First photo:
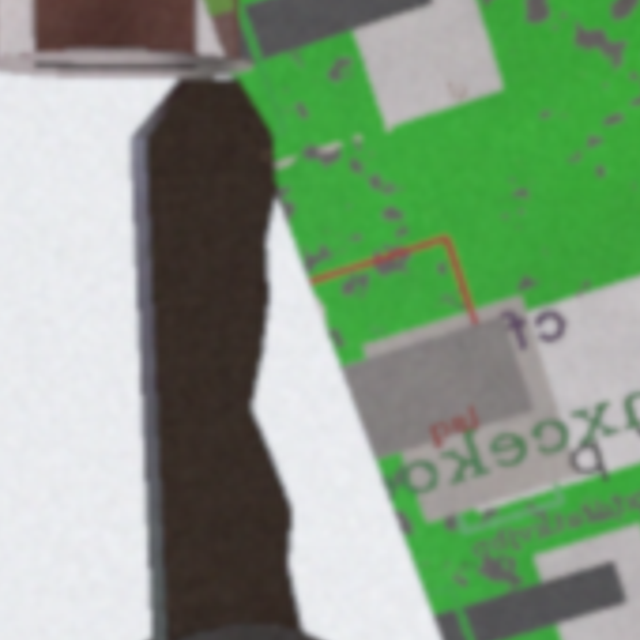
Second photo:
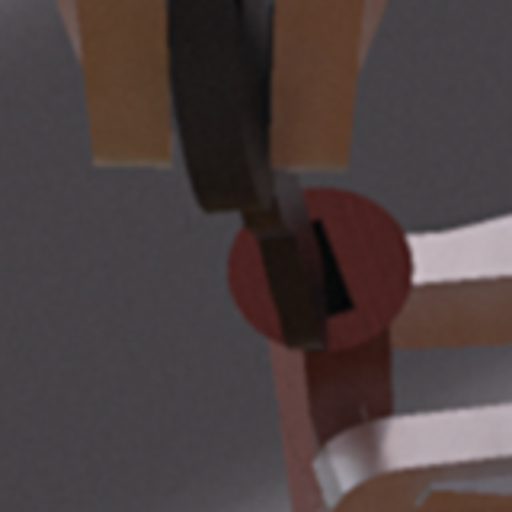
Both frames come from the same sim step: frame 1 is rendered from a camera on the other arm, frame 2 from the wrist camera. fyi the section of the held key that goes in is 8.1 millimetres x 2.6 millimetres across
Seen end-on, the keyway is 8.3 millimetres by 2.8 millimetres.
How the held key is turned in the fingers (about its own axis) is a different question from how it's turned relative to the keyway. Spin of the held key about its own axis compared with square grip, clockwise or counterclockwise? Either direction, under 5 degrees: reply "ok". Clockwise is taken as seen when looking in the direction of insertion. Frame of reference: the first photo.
ok
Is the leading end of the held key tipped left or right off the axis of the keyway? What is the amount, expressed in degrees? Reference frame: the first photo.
left, 2 degrees
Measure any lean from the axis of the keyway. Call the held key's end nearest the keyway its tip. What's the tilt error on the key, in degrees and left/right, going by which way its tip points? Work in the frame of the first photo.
2° left
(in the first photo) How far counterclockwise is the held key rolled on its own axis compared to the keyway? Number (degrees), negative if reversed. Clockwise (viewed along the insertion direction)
-17
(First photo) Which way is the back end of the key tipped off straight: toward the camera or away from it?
The back end is tipped away from the camera.
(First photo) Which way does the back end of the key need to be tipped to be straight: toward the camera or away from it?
The back end needs to be tipped toward the camera.
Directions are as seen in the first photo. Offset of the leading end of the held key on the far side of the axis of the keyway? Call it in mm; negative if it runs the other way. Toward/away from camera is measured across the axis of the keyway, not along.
2
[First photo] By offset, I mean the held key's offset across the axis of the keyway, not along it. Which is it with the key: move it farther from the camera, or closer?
Move it closer to the camera, 2 mm.
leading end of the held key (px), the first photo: (208, 77)
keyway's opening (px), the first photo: (115, 65)
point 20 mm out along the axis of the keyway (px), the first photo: (118, 456)
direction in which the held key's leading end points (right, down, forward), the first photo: [-0.03, -0.98, -0.18]
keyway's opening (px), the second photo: (320, 268)
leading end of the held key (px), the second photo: (310, 329)
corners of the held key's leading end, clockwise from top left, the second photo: (292, 315), (327, 313), (328, 343), (293, 345)
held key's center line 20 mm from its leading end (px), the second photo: (269, 199)
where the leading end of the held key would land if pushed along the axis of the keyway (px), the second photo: (310, 331)
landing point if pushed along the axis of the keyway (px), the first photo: (208, 70)
